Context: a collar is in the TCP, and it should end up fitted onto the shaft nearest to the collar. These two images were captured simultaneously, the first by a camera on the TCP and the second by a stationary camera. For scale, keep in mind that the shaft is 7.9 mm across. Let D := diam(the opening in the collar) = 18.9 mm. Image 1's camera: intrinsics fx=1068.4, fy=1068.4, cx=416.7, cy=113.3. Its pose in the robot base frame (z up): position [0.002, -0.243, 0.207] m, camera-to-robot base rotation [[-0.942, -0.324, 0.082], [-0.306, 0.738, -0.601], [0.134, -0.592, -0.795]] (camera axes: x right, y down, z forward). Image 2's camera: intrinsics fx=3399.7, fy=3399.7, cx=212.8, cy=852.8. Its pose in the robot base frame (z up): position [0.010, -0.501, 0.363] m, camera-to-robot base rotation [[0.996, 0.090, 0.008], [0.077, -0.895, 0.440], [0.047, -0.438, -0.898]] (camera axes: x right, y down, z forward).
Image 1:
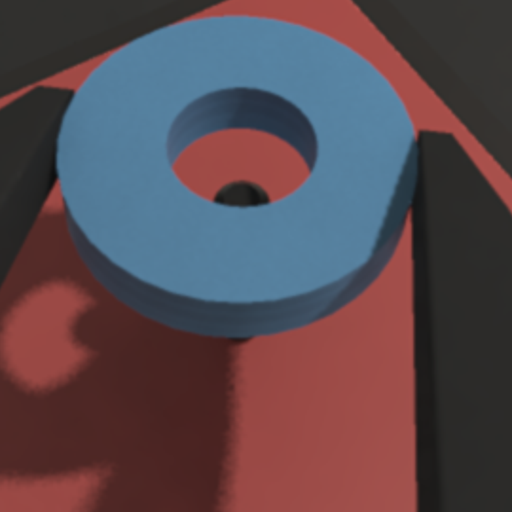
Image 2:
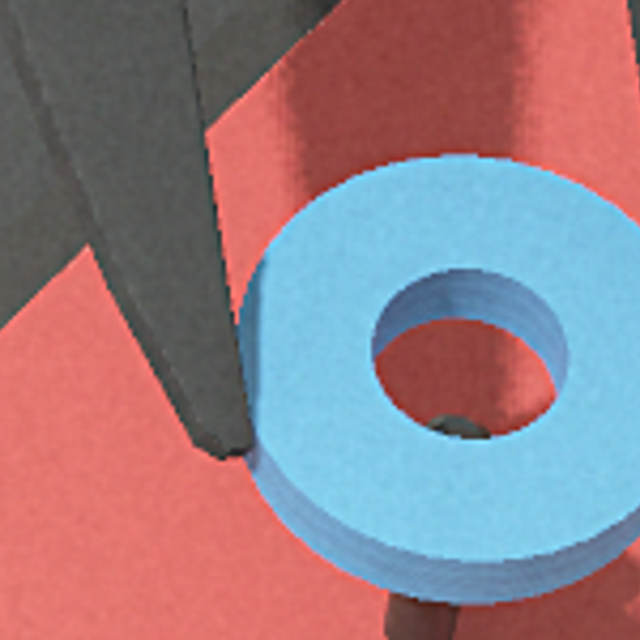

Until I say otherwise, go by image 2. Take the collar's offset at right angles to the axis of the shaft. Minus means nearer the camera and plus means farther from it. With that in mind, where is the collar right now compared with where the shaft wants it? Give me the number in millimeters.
+0.9 mm
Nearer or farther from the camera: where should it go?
nearer
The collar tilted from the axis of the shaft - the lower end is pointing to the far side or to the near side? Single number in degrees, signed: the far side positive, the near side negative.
+3
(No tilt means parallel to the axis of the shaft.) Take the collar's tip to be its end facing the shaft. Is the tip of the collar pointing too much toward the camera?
No
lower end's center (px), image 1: (240, 185)
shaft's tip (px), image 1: (241, 198)
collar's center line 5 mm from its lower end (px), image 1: (242, 162)
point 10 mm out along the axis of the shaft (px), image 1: (241, 157)
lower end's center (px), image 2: (460, 401)
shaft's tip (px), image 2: (457, 438)
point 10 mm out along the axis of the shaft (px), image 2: (469, 381)
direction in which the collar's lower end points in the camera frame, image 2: [-0.04, 0.39, 0.92]
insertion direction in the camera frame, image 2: [-0.05, 0.44, 0.90]
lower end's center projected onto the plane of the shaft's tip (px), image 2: (454, 429)
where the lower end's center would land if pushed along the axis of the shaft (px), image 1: (240, 205)
